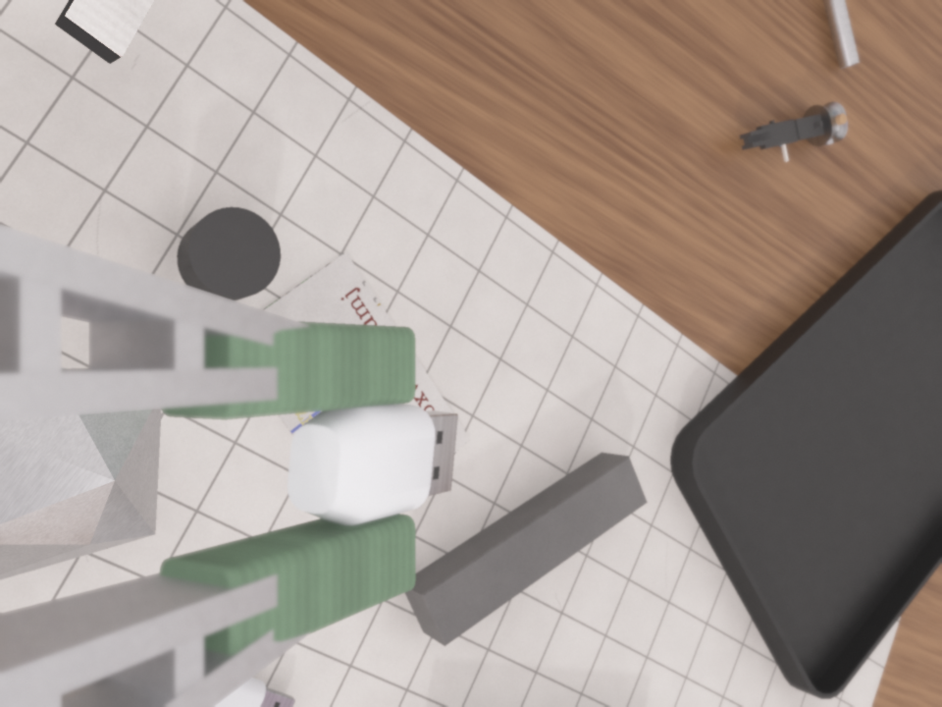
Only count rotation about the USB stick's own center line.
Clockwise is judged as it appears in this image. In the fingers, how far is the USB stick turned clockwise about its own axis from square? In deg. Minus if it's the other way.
+5
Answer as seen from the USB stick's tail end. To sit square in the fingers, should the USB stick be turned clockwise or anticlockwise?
Anticlockwise
